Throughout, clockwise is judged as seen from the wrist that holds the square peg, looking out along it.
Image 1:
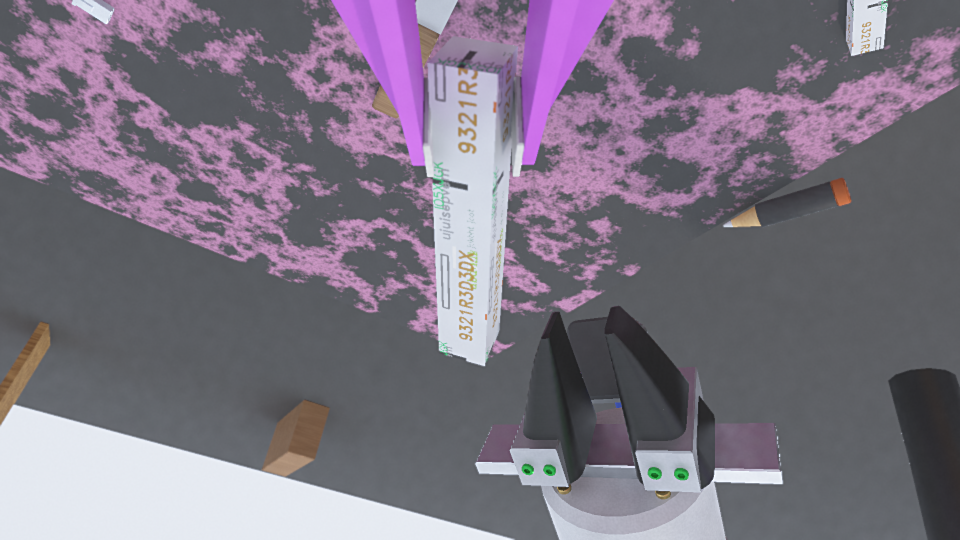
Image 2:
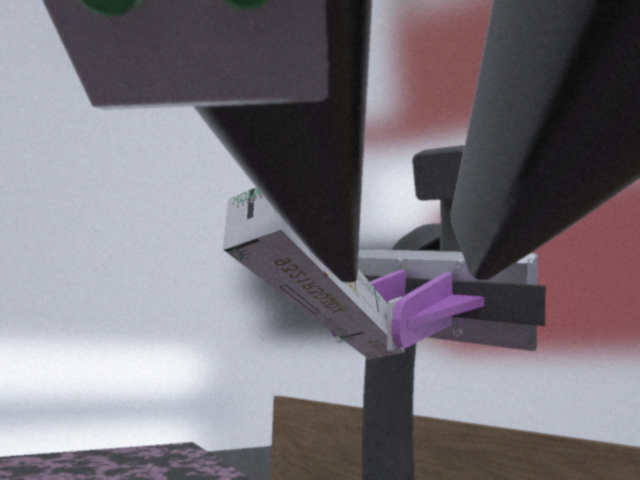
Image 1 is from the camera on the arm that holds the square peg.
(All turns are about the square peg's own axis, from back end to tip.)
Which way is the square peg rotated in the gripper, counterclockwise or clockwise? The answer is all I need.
Clockwise
